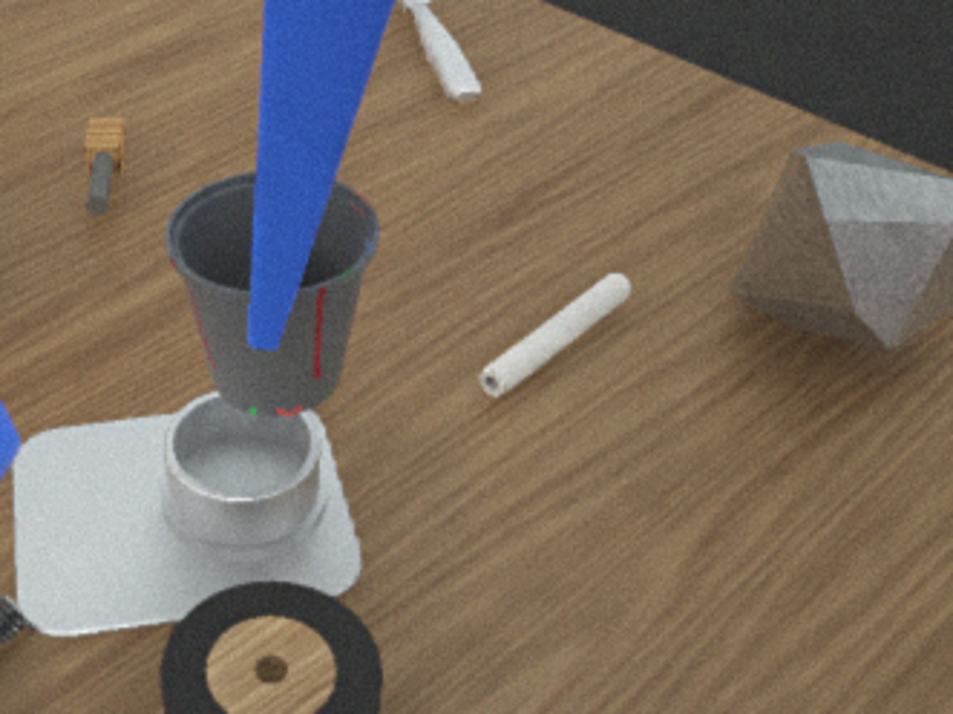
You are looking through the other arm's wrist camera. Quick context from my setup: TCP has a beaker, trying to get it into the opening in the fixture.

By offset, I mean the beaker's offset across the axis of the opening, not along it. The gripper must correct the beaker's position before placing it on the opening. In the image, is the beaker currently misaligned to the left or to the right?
To the right

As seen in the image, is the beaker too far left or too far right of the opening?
Too far right

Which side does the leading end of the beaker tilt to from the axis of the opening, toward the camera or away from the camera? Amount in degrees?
0°

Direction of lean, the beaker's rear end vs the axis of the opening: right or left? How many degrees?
left, 1°

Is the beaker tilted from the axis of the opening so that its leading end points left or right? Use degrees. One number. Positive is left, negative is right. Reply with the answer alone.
-1

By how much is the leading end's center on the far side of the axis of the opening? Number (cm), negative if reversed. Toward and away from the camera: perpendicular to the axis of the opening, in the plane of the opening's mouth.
-0.3

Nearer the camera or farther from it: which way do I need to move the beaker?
Farther from it.

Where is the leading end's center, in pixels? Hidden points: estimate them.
[276, 372]

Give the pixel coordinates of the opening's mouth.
[241, 440]

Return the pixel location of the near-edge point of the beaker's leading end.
[277, 416]

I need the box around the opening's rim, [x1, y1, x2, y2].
[172, 393, 311, 492]

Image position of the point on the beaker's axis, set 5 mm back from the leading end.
[275, 355]

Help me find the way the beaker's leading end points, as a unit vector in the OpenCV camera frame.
[0.06, 0.69, 0.73]

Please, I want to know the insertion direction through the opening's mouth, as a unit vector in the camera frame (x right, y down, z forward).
[0.04, 0.68, 0.73]

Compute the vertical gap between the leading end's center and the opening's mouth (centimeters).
2.5 cm

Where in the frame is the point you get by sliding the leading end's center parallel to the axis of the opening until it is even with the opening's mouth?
[276, 450]

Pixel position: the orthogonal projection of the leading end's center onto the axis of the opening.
[239, 362]
